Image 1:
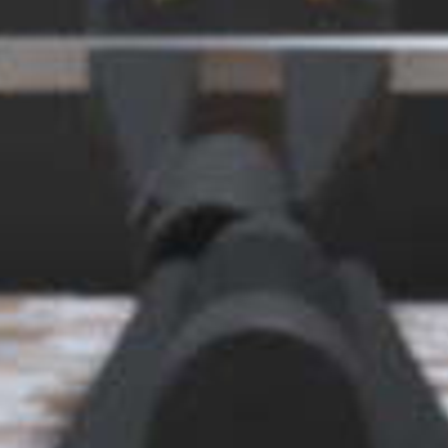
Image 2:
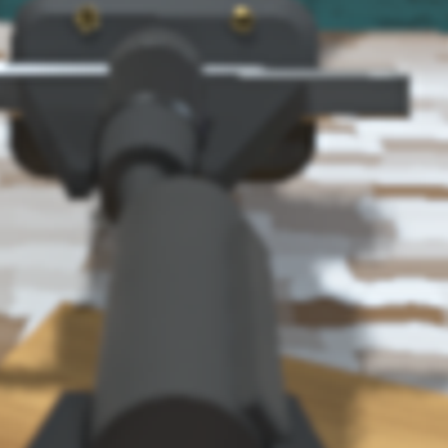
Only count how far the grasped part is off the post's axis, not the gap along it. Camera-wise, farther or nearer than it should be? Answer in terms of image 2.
Farther

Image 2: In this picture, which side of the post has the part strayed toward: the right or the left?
It has strayed toward the right.

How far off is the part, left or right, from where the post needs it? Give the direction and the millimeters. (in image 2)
5 mm right
